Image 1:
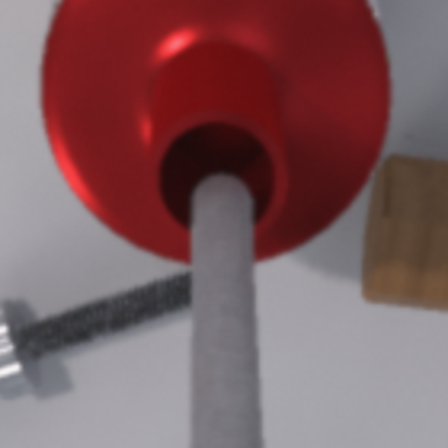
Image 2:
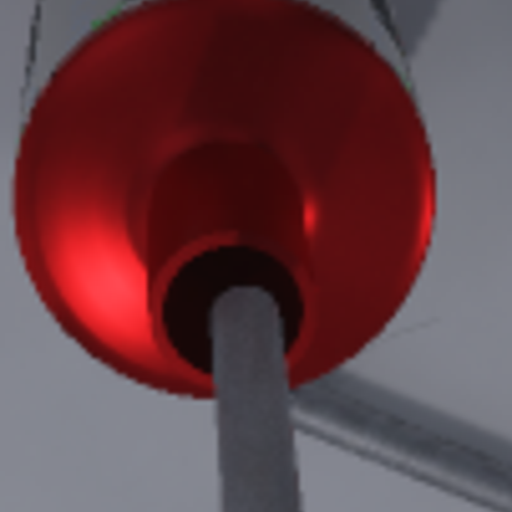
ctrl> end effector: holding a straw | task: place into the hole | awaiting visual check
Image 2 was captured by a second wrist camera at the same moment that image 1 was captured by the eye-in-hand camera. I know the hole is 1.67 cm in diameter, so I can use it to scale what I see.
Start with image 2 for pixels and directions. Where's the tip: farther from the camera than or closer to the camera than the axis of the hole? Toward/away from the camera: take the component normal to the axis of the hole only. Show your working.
Image 2: tip at [245, 318], hole at [233, 312]
Image 1: tip at [222, 203], hole at [217, 181]
Let g be the gap along the axis, d the offset away from image 2's camera, and s the offset to the right in image 2
s ≈ 1.4 mm
In image 2 it looks 0.8 mm out along the axis: 0.39 g + 0.92 d - 0.01 s = 0.8
In image 1 it looks 3.0 mm out along the axis: 0.34 g - 0.21 d + 0.91 s = 3.0
Solving: g = 4.5 mm, d = -1.0 mm
So: Closer

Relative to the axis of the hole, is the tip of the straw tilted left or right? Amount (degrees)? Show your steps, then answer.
Tip at [245, 318]
30 mm back along its center line: [254, 430]
If it were straight, that would be at [254, 431]
The difference has a component of 0.1 px right
At about 9.45 px/mm, that's 0.1 / 9.45 = 0.0 mm
Its tail end leans asin(0.0 / 30) = 0° that way
So: 0°

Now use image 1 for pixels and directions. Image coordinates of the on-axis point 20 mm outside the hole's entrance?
[217, 235]

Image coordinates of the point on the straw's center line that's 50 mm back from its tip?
[224, 360]

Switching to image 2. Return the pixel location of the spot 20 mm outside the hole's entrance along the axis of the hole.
[238, 384]

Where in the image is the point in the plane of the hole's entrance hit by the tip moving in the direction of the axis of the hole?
[243, 303]

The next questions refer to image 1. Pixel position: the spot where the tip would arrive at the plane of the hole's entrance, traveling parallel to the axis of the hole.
[221, 191]
